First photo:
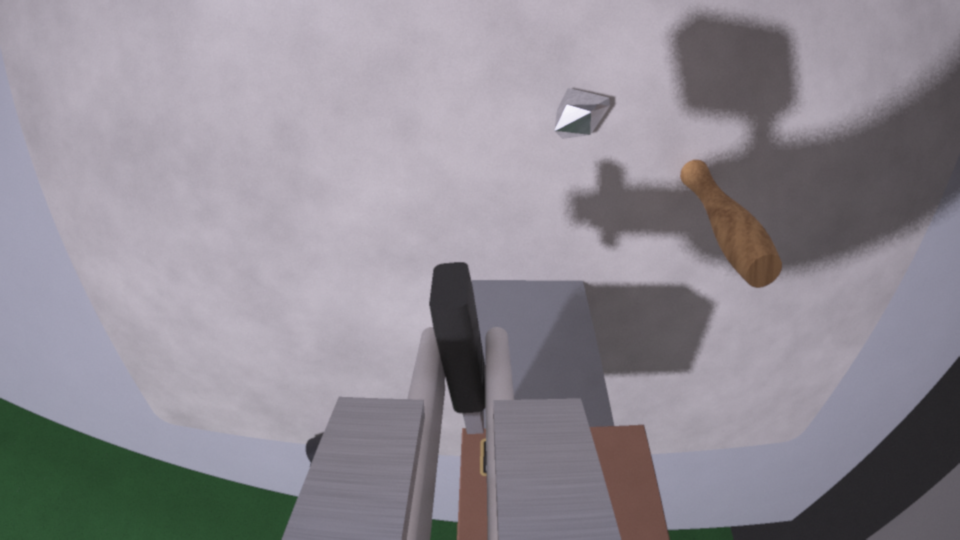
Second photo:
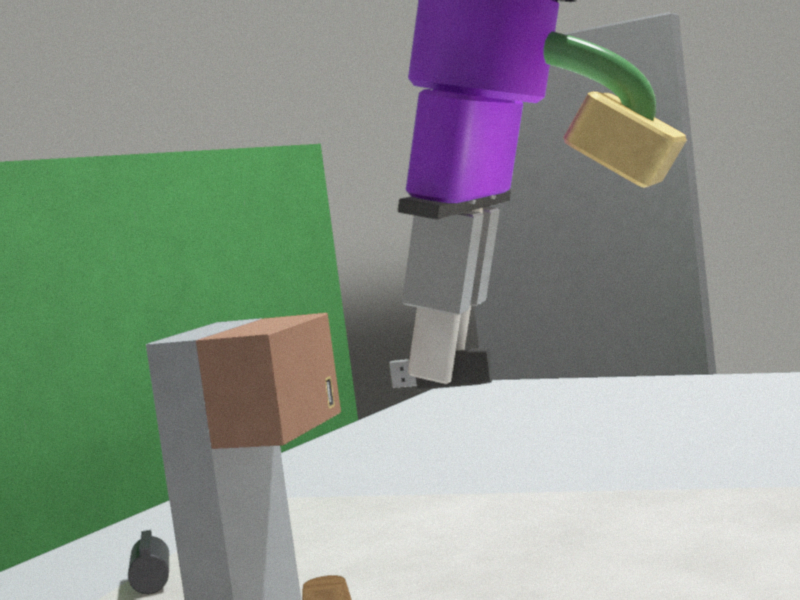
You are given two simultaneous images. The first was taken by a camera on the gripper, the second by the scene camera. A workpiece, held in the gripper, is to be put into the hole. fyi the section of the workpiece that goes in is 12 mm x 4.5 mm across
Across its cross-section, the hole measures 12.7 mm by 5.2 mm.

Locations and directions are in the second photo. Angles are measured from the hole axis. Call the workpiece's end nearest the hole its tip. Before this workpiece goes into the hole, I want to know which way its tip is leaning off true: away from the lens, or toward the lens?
Toward the lens
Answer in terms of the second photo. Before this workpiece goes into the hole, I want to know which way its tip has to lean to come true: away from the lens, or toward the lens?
Away from the lens
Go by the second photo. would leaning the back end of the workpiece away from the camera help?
no
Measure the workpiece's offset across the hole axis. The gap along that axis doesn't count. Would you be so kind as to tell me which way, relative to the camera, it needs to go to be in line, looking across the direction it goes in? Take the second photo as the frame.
Toward the camera
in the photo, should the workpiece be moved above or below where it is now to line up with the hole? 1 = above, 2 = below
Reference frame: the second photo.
2
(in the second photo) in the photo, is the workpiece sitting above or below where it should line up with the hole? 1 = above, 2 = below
1
